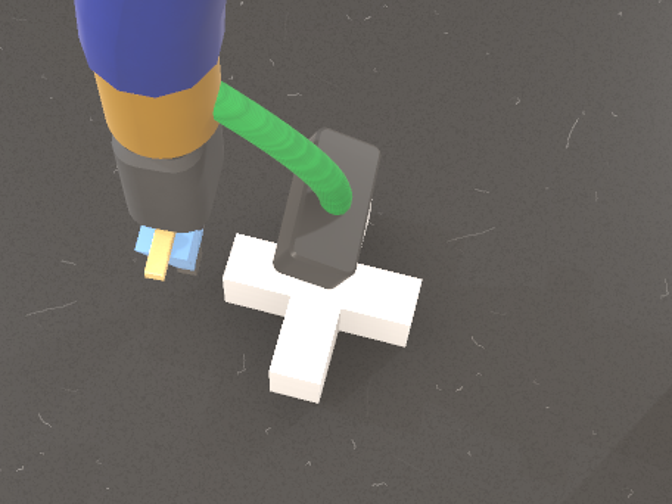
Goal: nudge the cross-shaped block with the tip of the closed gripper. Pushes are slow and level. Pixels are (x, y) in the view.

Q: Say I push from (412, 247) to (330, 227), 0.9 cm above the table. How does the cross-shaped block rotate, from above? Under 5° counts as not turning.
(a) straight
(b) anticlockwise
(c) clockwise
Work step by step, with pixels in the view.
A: In the view, it goes mostly left.
The center of mass is at (321, 290).
The push's line passes above the center of mass.
Pushing left, above the center of mass, turns it counterclockwise.
Answer: b
